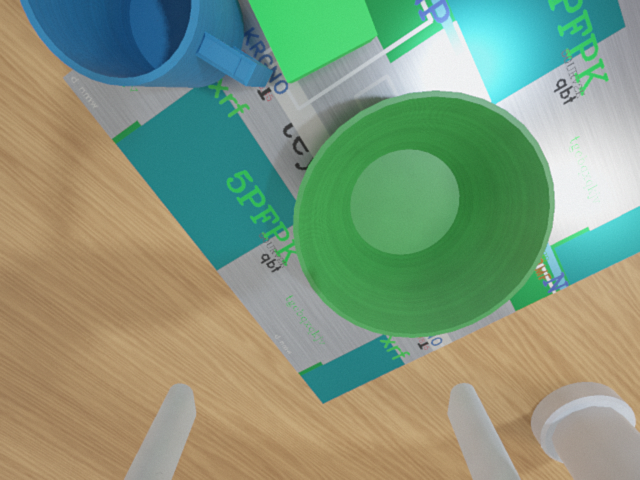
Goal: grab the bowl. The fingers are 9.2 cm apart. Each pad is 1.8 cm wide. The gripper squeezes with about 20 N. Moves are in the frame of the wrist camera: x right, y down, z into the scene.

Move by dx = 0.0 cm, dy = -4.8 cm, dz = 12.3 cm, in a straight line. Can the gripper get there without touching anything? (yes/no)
yes
